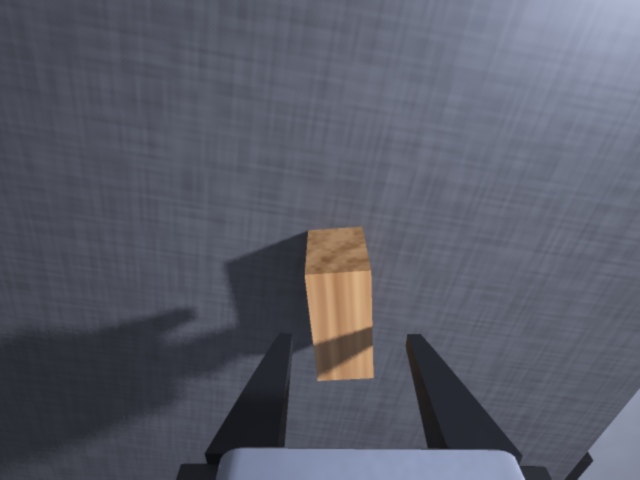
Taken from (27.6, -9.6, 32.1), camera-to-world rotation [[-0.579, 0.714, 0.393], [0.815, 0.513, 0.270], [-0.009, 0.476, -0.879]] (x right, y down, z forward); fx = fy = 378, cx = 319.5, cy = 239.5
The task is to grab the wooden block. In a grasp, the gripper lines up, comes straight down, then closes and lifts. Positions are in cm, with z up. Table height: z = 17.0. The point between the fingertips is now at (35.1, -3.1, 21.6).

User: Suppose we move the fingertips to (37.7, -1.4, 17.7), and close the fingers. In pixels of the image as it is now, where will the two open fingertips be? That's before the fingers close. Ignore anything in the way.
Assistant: (296, 330) and (381, 330)

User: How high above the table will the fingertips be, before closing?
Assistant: 0.7 cm

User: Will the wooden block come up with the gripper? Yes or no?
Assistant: Yes
